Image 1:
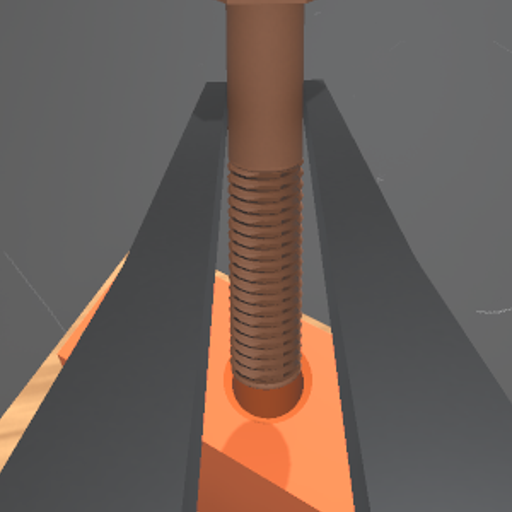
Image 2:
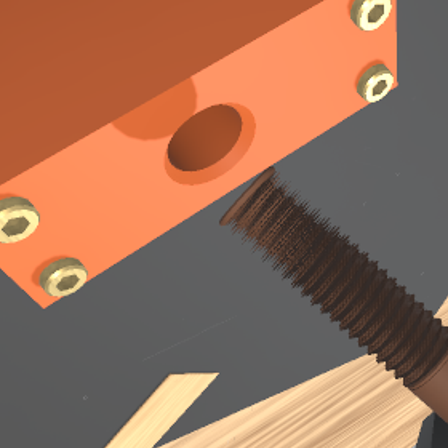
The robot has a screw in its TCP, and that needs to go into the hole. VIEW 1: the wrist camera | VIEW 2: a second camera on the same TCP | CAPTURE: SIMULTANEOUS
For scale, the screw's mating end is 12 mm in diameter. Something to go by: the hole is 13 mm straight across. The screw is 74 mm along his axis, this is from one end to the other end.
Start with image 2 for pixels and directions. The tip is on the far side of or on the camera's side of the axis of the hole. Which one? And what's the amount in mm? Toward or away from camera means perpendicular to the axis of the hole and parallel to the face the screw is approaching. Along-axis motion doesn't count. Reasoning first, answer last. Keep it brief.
Image 2: tip at (244, 193), hole at (211, 145)
Image 1: tip at (265, 368), hole at (267, 378)
Let g be the gap along the axis, d the offset away from image 2's camera, and s the offset to the right in image 2
s ≈ -0.9 mm
In image 2 it looks 7.9 mm out along the axis: 0.81 g + 0.58 d = 7.9
In image 1 it looks 1.5 mm out along the axis: 0.4 g + 0.87 d + 0.29 s = 1.5
Solving: g = 12.4 mm, d = -3.7 mm
=> Camera's side, 3.7 mm

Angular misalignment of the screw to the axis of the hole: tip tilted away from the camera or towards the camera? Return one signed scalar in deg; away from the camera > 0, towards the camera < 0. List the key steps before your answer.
If it were straight, the screw would be seen about 58° from end-on
It's seen about 87° from end-on
Its back end leans 87 - 58 = 29° away from the camera, so its tip points towards the camera
=> -29

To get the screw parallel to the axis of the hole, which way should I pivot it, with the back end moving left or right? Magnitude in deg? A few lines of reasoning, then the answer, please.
Tip at (244, 193)
30 mm back along its center line: (395, 328)
If it were straight, that would be at (372, 343)
The difference has a component of 28.0 px right
At about 6.84 px/mm, that's 28.0 / 6.84 = 4.1 mm
Its back end leans asin(4.1 / 30) = 8° that way, so its tip points left
=> Left, 8°

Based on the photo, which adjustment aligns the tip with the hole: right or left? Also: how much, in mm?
Right, 0.9 mm
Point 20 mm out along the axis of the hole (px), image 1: (266, 325)
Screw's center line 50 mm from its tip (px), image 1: (265, 80)
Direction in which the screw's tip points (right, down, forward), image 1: [0.00, 0.97, 0.25]
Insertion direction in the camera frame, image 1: [0.02, 0.71, 0.70]
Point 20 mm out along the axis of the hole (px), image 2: (289, 235)
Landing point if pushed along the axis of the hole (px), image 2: (196, 137)
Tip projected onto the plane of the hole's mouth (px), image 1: (266, 399)
